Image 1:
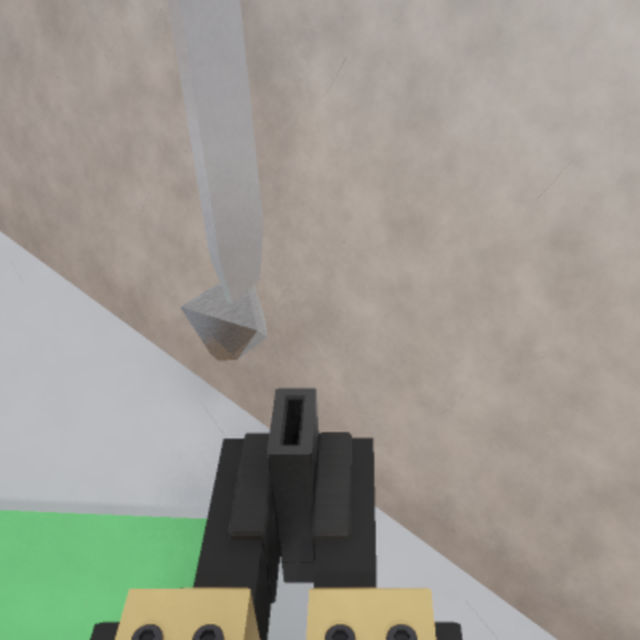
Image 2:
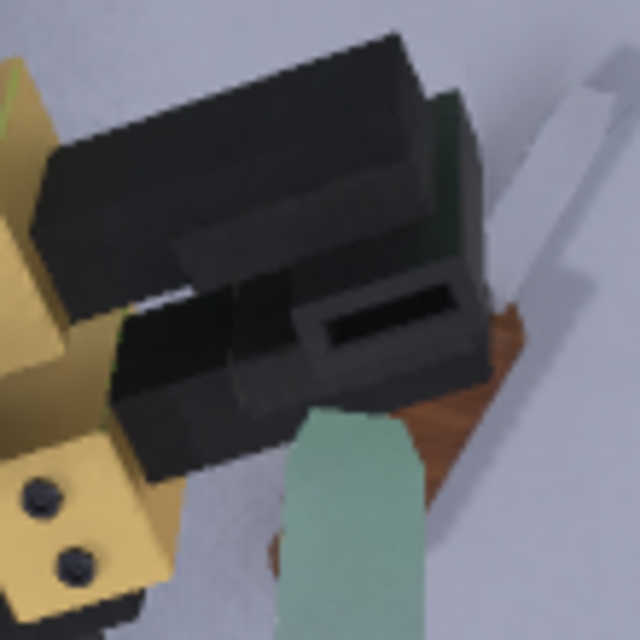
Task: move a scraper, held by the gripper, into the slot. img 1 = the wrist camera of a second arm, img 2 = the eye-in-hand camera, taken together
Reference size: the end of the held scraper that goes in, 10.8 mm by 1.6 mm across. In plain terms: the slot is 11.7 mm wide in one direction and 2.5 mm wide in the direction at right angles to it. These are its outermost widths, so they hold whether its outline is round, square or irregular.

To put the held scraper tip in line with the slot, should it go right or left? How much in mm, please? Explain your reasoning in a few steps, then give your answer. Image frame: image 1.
Tip at (244, 290), slot at (292, 419)
Gap along the axis ≈ 25.6 mm
Pushed straight in, it lands at (261, 422)
Its miss has a component of 31.4 px left
Scale that way ≈ 6.0 px/mm
Offset = 31.4 / 6.0 = 5.2 mm
Final answer: right, 5.2 mm
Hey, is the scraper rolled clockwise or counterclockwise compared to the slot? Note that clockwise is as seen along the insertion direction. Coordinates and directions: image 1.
clockwise
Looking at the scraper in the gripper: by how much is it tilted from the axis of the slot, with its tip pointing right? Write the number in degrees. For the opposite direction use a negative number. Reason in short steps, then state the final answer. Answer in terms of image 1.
Tip at (244, 290)
30 mm back along its center line: (214, 68)
If it were straight, that would be at (215, 68)
The difference has a component of 0.5 px left
At about 8.72 px/mm, that's 0.5 / 8.72 = 0.1 mm
Its rear end leans asin(0.1 / 30) = 0° that way
Final answer: 0
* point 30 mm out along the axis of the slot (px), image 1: (278, 260)
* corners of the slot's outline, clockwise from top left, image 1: (288, 396), (302, 396), (297, 443), (282, 443)
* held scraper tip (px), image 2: (356, 417)
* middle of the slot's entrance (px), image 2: (389, 318)
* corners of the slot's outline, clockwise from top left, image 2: (322, 326), (447, 285), (456, 310), (332, 350)
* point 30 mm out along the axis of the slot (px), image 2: (386, 497)
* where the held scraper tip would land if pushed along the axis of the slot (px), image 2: (361, 268)
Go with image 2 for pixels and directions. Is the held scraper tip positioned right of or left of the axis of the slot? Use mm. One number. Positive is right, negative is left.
-2.5
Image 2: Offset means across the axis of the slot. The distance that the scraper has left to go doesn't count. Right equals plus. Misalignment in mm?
-2.5 mm
